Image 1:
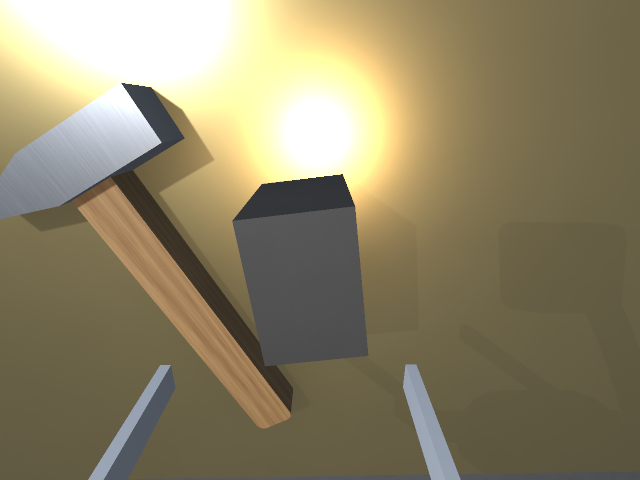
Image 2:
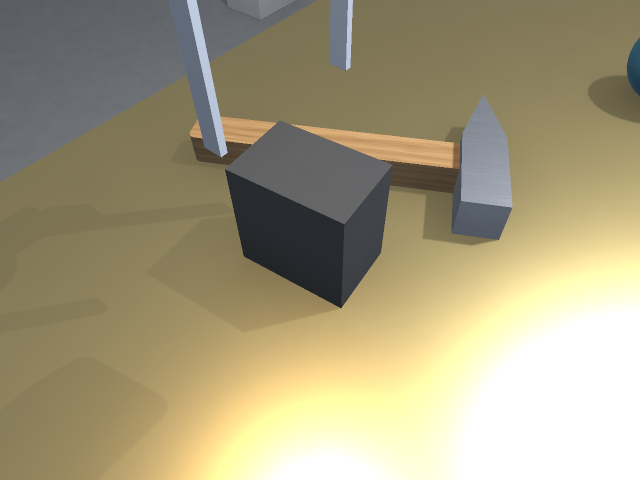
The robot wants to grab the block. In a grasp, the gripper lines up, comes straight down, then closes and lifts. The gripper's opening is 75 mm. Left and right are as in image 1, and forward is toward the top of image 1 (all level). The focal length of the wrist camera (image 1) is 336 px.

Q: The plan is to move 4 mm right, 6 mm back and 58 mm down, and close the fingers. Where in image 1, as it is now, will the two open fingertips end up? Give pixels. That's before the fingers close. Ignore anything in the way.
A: (231, 298) and (382, 298)

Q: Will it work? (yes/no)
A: yes

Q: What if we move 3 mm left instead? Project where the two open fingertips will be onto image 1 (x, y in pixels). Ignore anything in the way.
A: (164, 374) and (393, 374)

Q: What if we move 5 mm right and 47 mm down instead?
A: (227, 299) and (391, 298)

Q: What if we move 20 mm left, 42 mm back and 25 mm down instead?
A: (165, 409) and (335, 409)

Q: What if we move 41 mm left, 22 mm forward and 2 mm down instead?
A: (32, 312) and (275, 312)
